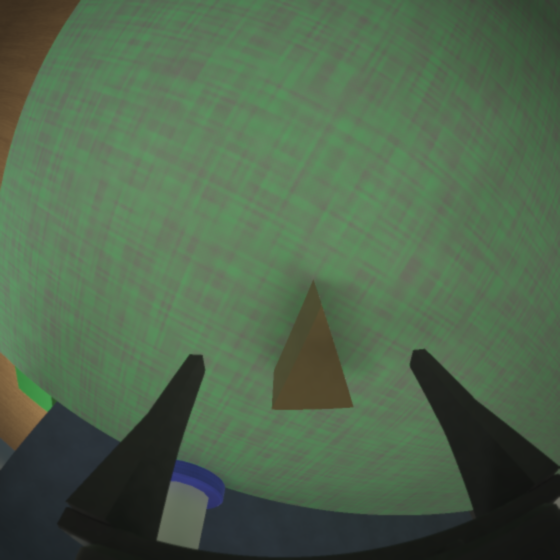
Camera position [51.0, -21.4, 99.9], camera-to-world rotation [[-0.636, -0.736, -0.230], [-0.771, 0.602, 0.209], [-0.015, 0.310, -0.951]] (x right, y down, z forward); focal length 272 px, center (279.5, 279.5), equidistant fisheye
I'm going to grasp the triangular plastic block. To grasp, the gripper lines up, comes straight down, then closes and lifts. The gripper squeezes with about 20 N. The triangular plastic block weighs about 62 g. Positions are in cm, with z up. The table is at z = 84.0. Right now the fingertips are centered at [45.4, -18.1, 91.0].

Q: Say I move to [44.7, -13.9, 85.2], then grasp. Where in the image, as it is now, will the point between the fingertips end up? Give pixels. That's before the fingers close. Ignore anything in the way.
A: [256, 352]

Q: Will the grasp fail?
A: Yes

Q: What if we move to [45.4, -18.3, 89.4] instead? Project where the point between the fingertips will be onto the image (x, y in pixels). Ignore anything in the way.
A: [311, 340]

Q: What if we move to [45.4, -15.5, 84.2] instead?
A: [269, 323]
